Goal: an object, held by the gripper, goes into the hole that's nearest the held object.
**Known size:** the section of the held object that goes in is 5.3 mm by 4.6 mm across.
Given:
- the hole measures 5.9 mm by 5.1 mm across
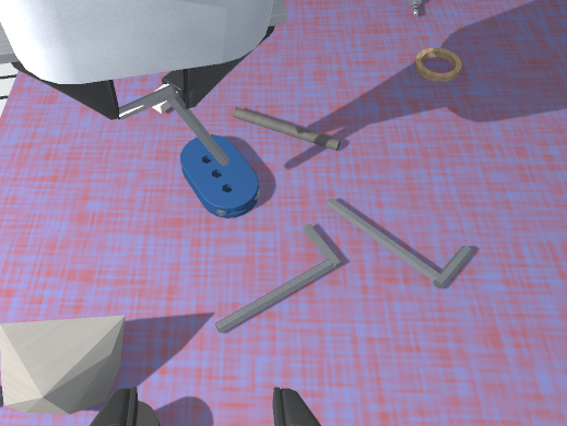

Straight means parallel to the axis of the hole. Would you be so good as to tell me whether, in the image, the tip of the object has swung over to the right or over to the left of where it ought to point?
It has swung 19° over to the right.

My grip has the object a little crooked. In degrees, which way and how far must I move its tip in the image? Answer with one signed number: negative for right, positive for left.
19°

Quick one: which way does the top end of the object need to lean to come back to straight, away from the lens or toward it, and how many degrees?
Away from the lens, 10°

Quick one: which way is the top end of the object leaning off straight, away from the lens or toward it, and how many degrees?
Toward the lens, 10°
